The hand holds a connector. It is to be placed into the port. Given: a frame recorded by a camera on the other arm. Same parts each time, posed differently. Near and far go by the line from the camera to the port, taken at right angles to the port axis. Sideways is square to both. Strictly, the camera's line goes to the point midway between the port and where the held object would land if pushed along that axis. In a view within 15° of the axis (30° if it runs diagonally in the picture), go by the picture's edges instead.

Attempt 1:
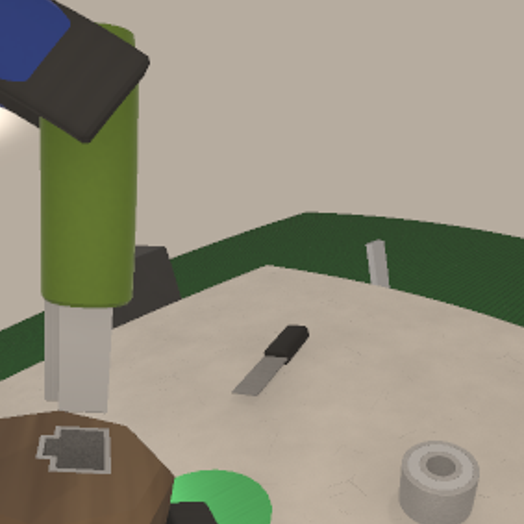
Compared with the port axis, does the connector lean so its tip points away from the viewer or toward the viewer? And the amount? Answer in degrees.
0°

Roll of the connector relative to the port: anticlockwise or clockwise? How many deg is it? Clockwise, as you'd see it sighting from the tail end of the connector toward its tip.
0°

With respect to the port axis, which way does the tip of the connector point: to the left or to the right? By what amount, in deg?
0°

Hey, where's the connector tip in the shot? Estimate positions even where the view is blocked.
(83, 396)

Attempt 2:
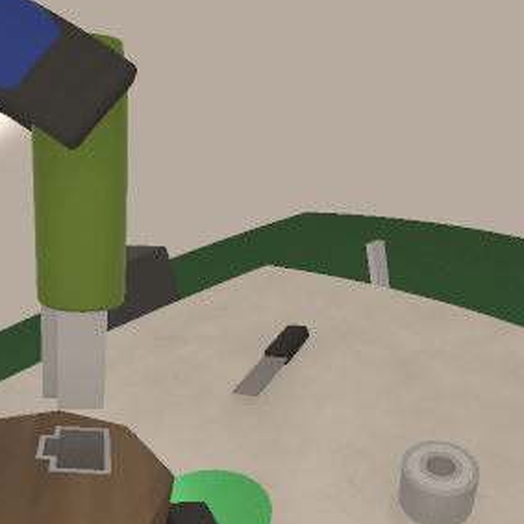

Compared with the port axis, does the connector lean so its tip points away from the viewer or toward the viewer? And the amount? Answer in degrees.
Away, 4°

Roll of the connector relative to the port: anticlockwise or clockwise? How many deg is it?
Anticlockwise, 4°

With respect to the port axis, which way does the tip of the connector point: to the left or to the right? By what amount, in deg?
Right, 1°

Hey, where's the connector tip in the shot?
(78, 390)

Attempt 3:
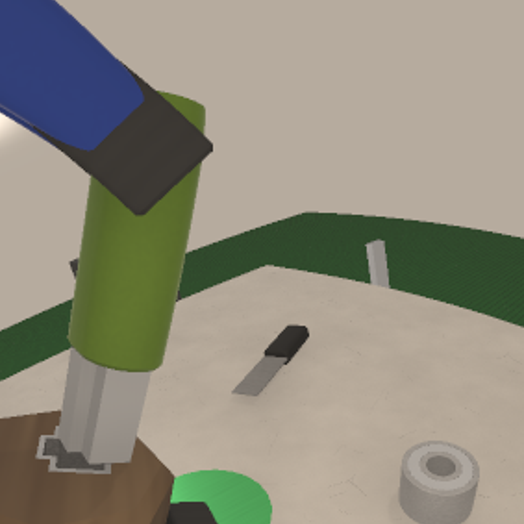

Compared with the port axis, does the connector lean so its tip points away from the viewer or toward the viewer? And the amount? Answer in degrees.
Toward, 1°

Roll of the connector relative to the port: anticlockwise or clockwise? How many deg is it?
Anticlockwise, 20°

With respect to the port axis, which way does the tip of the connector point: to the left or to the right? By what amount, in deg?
Left, 7°

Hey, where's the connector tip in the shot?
(95, 444)

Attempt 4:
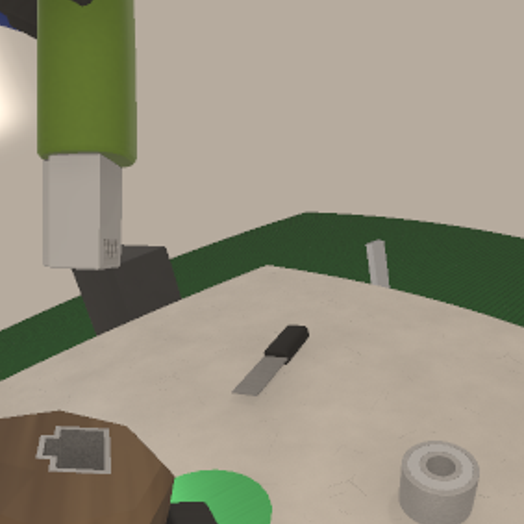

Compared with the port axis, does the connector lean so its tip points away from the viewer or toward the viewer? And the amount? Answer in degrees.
Toward, 6°

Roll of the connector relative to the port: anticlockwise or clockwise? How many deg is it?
Clockwise, 17°

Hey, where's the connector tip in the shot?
(86, 267)

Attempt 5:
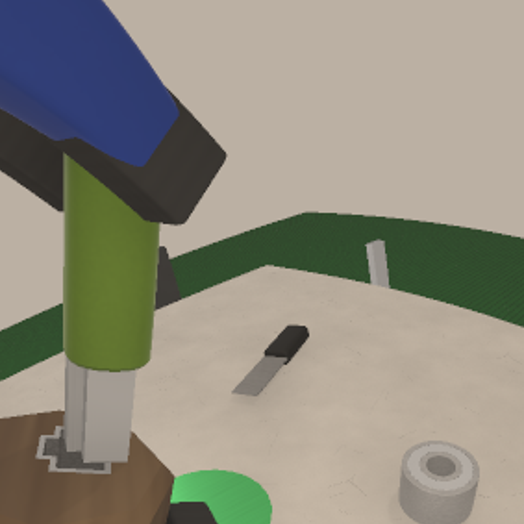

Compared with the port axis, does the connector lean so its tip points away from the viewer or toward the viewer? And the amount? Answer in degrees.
0°

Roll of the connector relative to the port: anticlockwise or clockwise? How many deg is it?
Anticlockwise, 8°

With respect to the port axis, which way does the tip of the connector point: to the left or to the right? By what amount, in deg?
0°

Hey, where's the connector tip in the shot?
(99, 444)

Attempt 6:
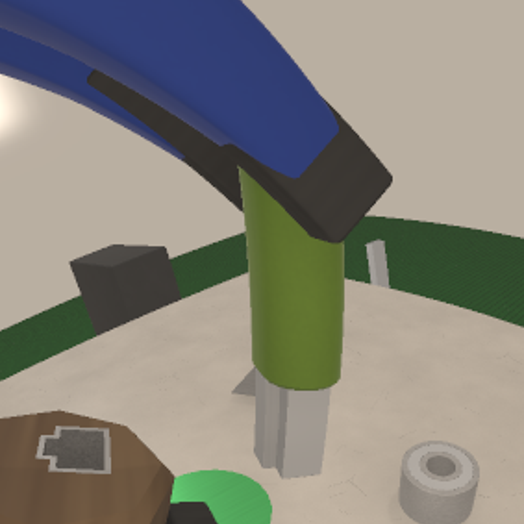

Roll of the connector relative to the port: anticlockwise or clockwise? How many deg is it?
0°

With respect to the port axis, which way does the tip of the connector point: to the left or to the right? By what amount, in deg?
Right, 10°

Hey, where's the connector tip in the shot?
(289, 457)

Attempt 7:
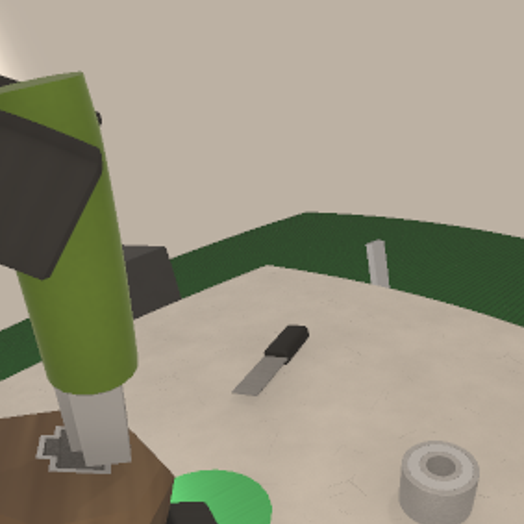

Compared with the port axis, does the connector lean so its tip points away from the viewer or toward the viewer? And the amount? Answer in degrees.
Away, 18°

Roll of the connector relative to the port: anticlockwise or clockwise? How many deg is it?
Anticlockwise, 1°

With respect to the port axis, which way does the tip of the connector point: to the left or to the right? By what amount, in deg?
Right, 11°

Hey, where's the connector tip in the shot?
(107, 436)

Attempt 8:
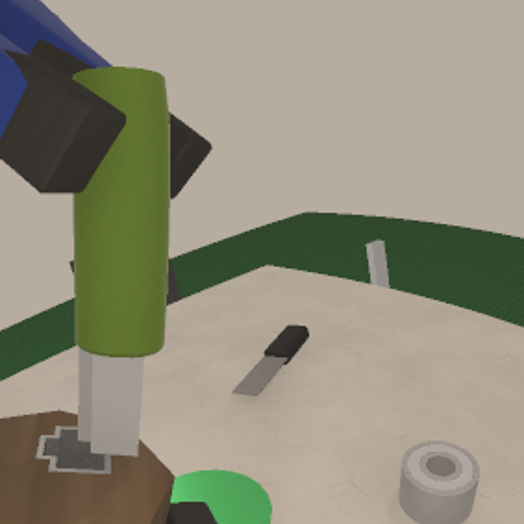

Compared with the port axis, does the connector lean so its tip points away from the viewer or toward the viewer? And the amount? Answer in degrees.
0°

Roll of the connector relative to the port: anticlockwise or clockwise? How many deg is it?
Clockwise, 5°

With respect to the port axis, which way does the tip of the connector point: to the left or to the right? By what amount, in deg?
Right, 2°

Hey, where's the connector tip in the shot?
(116, 436)
